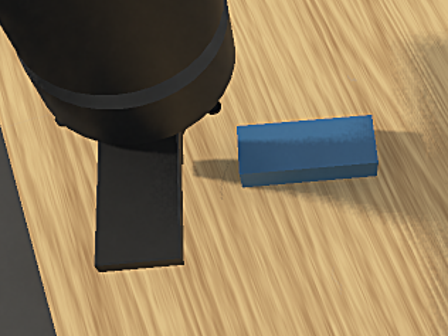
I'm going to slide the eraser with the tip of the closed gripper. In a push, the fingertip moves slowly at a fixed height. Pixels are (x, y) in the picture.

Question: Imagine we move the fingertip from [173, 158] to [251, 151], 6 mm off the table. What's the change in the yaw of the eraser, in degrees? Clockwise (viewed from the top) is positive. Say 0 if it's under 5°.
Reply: 0
